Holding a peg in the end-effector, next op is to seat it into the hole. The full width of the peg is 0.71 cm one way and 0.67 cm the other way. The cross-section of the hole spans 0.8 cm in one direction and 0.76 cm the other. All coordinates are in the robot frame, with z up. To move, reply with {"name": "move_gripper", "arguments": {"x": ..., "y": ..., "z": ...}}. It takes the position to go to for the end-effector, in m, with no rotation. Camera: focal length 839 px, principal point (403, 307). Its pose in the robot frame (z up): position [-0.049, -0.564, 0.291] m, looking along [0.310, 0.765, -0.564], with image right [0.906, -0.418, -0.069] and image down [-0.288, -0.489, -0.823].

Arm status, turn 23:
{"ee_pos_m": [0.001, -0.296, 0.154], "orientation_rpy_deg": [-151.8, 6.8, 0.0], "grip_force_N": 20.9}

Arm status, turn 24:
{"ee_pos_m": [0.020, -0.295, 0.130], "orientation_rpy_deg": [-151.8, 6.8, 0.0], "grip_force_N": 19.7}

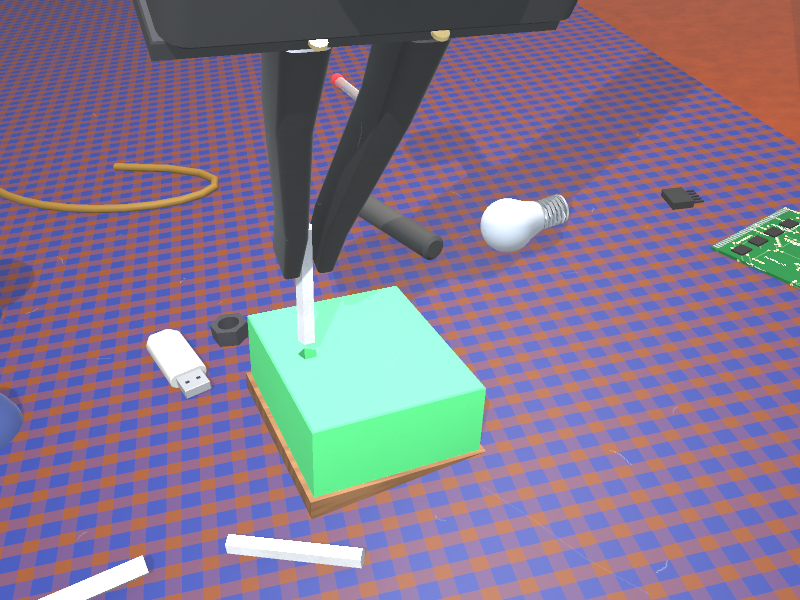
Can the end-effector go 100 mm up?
{"name": "move_gripper", "arguments": {"x": 0.020, "y": -0.295, "z": 0.230}}
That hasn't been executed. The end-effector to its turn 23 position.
{"name": "move_gripper", "arguments": {"x": 0.001, "y": -0.296, "z": 0.154}}
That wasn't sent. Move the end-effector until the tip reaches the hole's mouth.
{"name": "move_gripper", "arguments": {"x": 0.019, "y": -0.295, "z": 0.123}}
